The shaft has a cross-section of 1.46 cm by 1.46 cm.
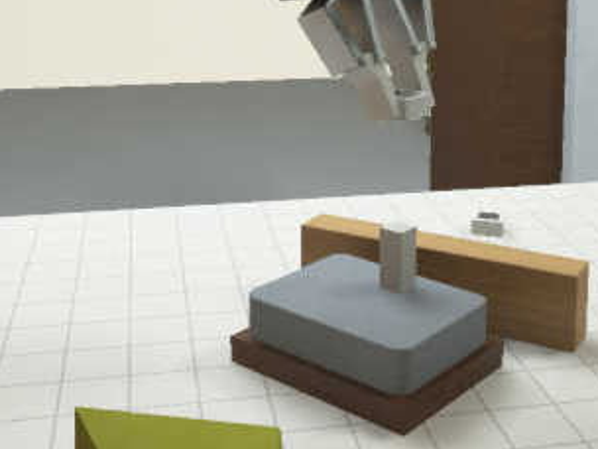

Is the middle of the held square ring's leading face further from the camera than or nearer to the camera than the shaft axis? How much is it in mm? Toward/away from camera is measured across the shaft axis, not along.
Unclear from this view: probably between 9.0 mm nearer and 5.0 mm further. A closer look or another angle would help.
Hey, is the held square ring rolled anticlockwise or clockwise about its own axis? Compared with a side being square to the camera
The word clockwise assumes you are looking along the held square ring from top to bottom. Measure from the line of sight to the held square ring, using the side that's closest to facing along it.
Clockwise
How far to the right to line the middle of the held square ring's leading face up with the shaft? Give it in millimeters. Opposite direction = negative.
-0.9
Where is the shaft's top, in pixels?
(398, 226)
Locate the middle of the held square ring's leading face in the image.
(401, 115)
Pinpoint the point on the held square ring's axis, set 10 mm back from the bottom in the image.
(401, 97)
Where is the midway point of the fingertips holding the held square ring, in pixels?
(403, 114)
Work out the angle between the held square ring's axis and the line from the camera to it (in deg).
77
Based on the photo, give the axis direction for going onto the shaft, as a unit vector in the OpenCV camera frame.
[0.00, 0.99, 0.13]
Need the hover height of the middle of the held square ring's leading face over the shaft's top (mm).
63.3
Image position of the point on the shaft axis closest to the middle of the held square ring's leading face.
(399, 115)
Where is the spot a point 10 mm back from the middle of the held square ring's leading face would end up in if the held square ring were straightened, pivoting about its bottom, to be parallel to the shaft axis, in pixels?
(401, 97)
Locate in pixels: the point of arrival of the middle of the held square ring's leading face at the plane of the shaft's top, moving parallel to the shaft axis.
(399, 226)
